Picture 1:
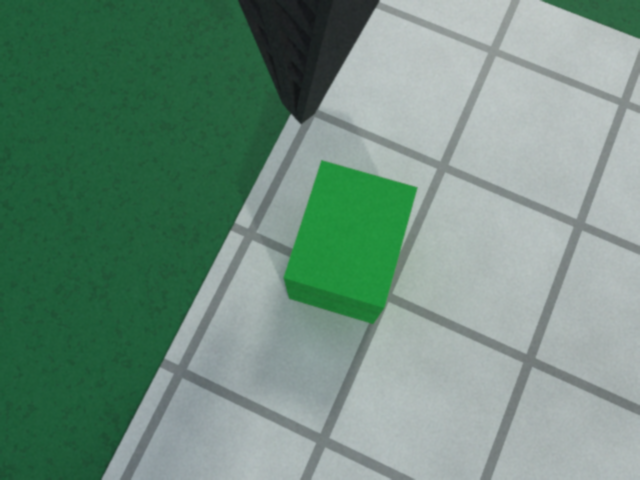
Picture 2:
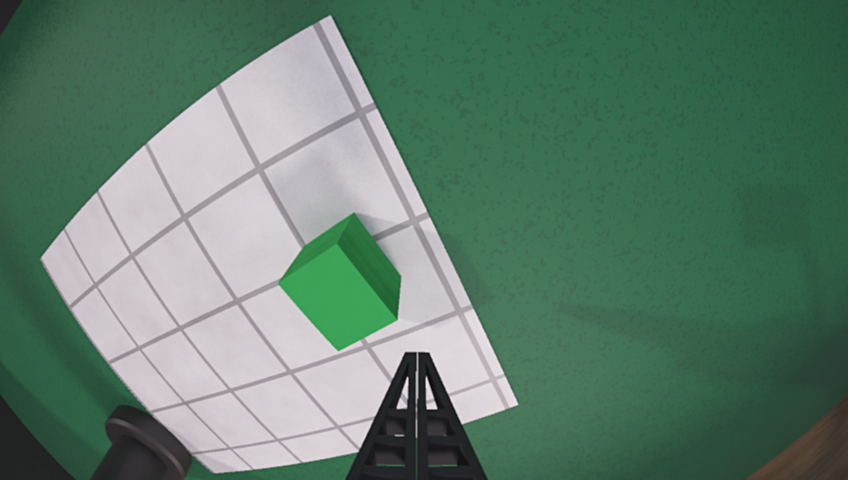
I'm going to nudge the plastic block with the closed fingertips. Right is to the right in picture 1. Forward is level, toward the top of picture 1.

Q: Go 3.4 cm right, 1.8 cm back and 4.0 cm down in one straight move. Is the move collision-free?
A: No
